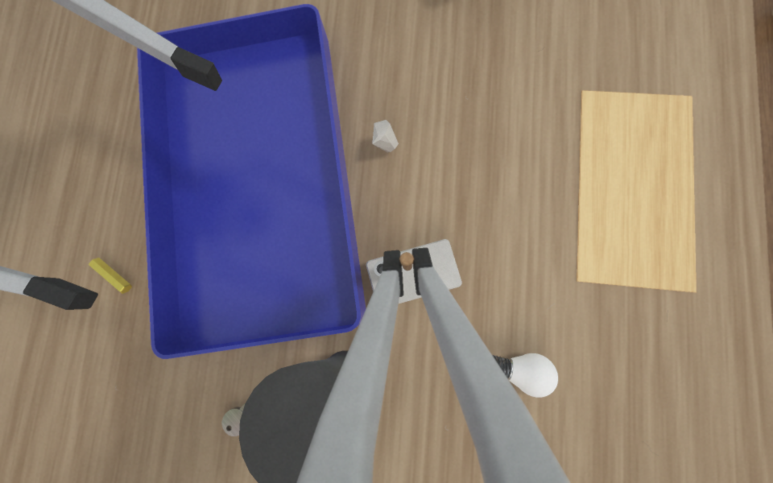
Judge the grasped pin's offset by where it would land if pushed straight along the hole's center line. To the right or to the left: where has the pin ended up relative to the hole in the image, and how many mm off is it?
To the right, 15.1 mm
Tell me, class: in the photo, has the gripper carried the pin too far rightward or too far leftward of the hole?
It has carried it too far rightward.
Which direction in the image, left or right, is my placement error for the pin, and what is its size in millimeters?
Right, 15.1 mm
